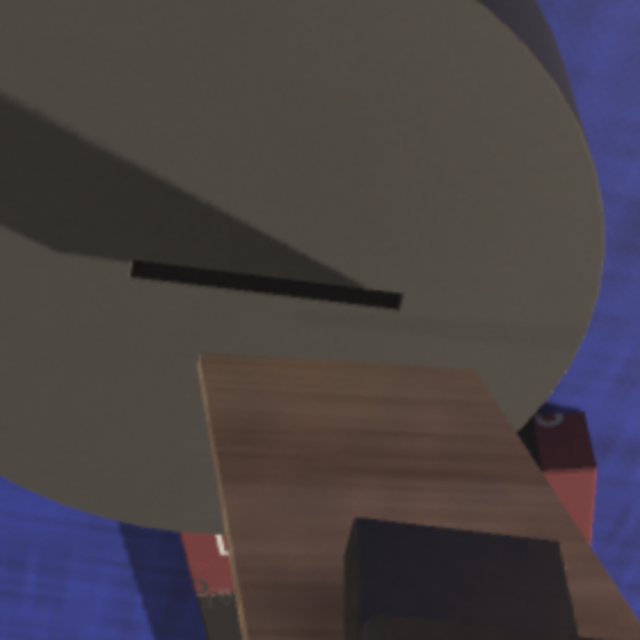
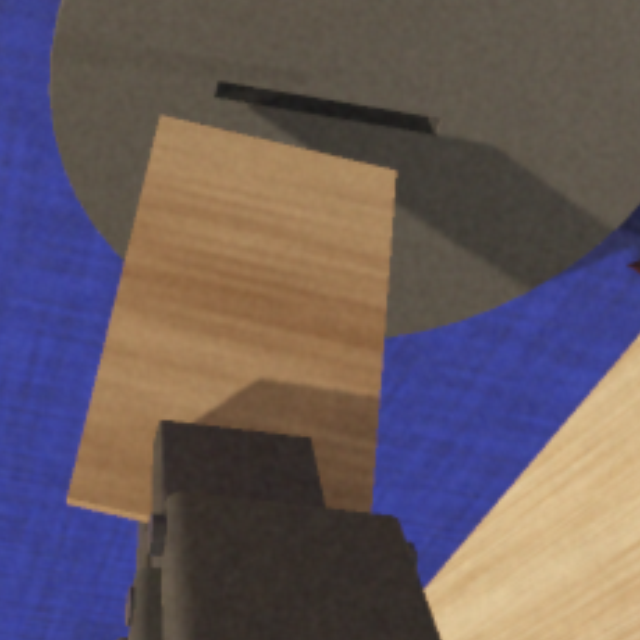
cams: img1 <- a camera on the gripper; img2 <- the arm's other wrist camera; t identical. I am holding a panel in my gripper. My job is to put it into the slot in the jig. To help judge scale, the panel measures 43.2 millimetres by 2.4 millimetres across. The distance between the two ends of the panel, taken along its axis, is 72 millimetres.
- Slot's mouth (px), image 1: [267, 286]
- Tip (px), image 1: [338, 368]
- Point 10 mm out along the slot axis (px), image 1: [265, 326]
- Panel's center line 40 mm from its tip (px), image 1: [392, 498]
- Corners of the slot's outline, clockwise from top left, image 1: [131, 261], [402, 294], [398, 310], [130, 277]
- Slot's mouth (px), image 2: [328, 108]
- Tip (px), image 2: [277, 146]
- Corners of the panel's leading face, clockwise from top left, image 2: [160, 114], [396, 169], [391, 178], [158, 122]
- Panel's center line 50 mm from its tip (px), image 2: [237, 396]
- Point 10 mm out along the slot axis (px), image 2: [334, 136]
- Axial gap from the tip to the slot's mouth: 17 mm
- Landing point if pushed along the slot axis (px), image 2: [270, 97]
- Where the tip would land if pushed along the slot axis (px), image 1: [337, 296]

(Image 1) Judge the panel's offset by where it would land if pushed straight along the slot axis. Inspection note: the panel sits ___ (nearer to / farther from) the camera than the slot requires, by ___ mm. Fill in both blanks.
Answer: Farther from, 2 mm

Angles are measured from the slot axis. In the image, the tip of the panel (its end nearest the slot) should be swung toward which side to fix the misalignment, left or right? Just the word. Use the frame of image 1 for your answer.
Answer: right

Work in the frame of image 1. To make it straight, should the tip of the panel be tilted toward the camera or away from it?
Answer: The tip should be tilted 18° toward the camera.

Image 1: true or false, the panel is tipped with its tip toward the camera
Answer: false
